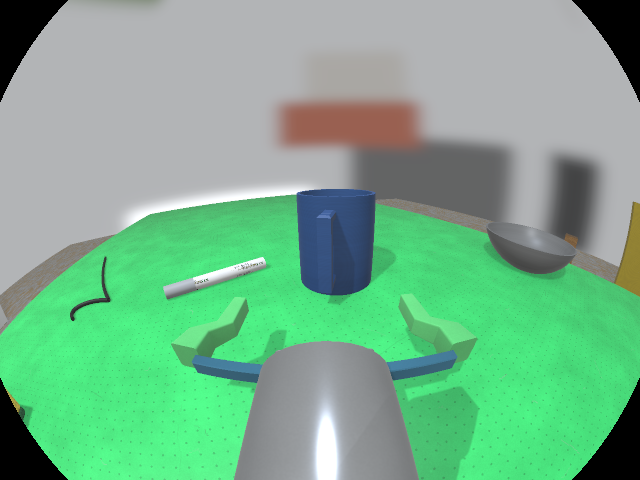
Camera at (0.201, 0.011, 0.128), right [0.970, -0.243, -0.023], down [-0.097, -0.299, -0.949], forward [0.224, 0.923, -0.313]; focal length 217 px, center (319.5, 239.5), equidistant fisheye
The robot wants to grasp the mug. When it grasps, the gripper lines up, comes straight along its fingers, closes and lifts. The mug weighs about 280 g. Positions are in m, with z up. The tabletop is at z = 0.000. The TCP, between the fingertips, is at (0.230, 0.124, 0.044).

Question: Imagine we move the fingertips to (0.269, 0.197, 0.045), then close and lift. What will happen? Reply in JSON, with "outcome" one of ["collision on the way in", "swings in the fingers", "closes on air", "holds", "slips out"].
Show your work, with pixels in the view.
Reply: Open fingertips: (290, 258) and (392, 255)
Their height above the table: 0.045 m
Way in: clear.
The fingers overlap it by 0.027 m from their tips.
Width at the pads: 0.011 m
Once gripped, the pads press on it head-on.
Weight: about 280 g
Center of mass: (335, 244)
The pads can hold that.
Answer: {"outcome": "holds"}
